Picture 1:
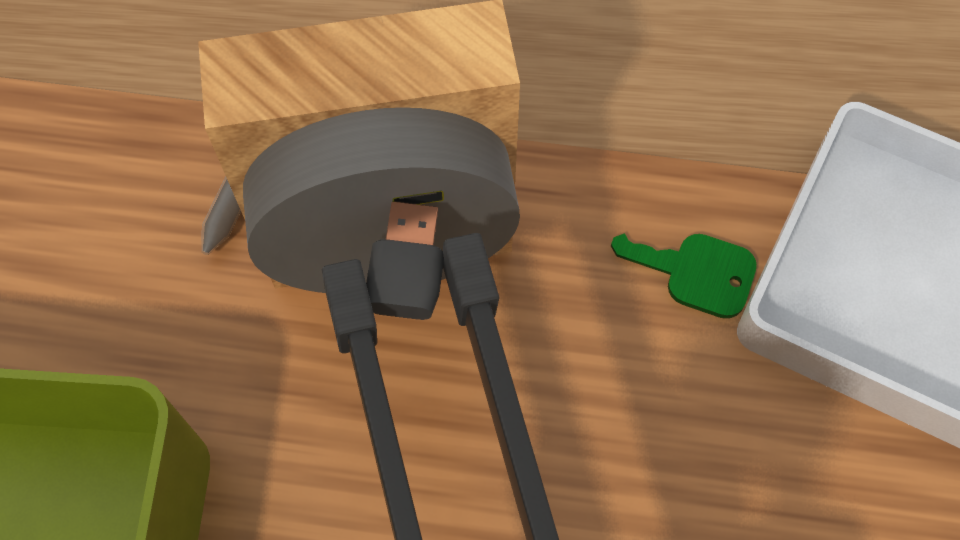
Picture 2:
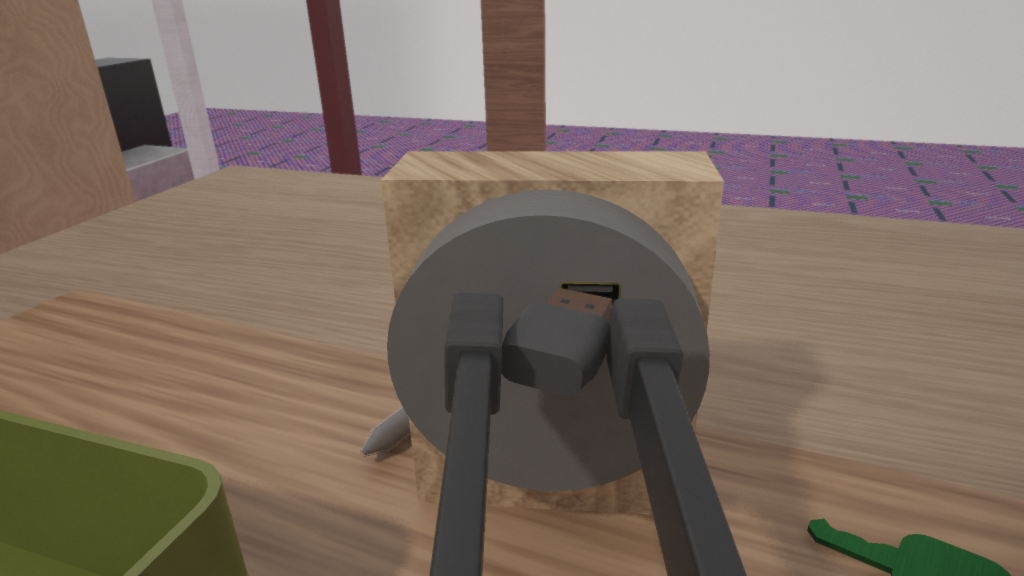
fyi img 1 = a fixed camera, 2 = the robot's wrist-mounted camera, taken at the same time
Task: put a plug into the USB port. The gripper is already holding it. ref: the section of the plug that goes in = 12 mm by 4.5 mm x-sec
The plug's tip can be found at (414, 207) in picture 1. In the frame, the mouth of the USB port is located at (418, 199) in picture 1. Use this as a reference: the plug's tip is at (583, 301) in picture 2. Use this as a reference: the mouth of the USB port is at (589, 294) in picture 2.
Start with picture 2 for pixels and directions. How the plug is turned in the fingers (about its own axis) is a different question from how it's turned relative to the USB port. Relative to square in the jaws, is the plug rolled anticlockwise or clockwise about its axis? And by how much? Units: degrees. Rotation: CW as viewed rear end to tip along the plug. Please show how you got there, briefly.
Across its tip, its midline runs from (557, 296) to (611, 307)
Square in the fingers, that would run from (557, 296) to (611, 307)
So it's rolled about 0°
So: 0°
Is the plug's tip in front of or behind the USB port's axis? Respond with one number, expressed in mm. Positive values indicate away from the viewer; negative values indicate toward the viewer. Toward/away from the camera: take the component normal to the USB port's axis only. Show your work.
Picture 2: tip at (583, 301), USB port at (589, 294)
Picture 1: tip at (414, 207), USB port at (418, 199)
Let g be the gap along the axis, d the offset away from picture 2's camera, and s the offset to the right in picture 2
s ≈ -1.3 mm
In picture 2 it looks 1.7 mm out along the axis: 0.44 g + 0.9 d + 0.01 s = 1.7
In picture 1 it looks 2.0 mm out along the axis: 0.88 g + 0.47 d = 2.0
Solving: g = 1.7 mm, d = 1.1 mm
So: 1.1
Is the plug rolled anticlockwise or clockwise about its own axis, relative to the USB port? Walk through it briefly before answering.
Across its tip, its midline runs from (557, 296) to (611, 307)
Matched to the USB port, that would run from (557, 298) to (611, 305)
So it's rolled about 4° clockwise
So: clockwise
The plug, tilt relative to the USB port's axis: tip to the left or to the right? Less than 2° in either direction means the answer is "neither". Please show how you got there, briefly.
Tip at (583, 301)
20 mm back along its center line: (555, 346)
If it were straight, that would be at (583, 350)
The difference has a component of 28.2 px to the left
At about 5.29 px/mm, that's 28.2 / 5.29 = 5.3 mm
Its rear end leans asin(5.3 / 20) = 15° that way, so its tip points to the right
So: right
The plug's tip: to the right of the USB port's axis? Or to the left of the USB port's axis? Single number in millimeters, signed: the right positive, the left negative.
-1.3
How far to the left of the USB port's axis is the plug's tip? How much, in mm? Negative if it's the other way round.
1.3
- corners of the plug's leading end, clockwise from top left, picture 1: (391, 200), (438, 206), (437, 214), (391, 208)
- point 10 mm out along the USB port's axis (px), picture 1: (424, 233)
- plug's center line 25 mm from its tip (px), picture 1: (401, 296)
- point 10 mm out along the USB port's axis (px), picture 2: (589, 315)
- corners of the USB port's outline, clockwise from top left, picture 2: (561, 283), (619, 284), (618, 304), (561, 303)
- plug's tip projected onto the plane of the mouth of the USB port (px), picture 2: (584, 298)
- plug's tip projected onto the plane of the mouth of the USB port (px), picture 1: (413, 201)
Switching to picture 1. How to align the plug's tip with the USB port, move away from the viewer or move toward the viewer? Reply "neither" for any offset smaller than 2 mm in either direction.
neither
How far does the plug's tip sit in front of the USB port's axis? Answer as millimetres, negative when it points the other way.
-1.0
